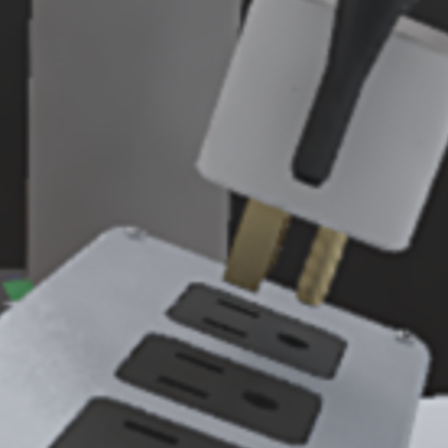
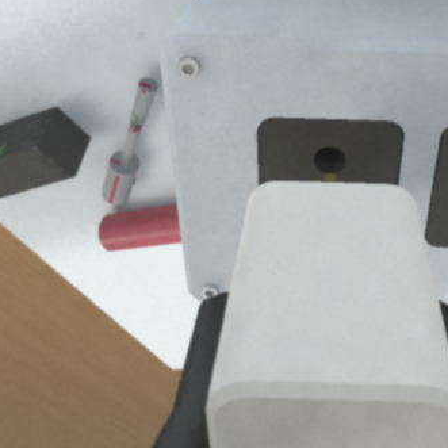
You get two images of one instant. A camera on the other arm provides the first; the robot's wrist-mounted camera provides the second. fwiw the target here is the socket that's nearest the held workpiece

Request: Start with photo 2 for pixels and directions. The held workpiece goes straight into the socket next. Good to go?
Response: Yes. It's lined up and straight, so guide it straight in.
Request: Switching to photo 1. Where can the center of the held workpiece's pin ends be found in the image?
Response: [274, 289]
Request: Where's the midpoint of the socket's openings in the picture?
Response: [260, 328]
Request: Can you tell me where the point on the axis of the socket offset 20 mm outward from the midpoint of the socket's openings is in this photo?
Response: [299, 221]
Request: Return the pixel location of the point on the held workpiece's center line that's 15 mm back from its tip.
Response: [304, 208]
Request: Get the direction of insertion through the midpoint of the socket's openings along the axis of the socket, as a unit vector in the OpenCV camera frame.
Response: [-0.37, 0.89, 0.28]
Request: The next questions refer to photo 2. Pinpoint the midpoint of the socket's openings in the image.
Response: [328, 185]
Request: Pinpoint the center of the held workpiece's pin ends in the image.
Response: [328, 209]
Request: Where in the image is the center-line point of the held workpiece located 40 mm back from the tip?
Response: [328, 419]
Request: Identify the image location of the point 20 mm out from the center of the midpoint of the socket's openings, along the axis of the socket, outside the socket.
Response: [328, 258]
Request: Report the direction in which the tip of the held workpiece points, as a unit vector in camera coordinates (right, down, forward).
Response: [0.01, -0.49, 0.87]
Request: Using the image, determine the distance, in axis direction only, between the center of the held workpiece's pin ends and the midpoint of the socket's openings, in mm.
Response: 7.4 mm
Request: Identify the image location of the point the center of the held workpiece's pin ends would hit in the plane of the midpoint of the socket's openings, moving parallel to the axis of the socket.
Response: [328, 185]
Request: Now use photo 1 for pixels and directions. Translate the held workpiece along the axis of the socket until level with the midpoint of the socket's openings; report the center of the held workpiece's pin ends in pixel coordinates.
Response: [260, 328]
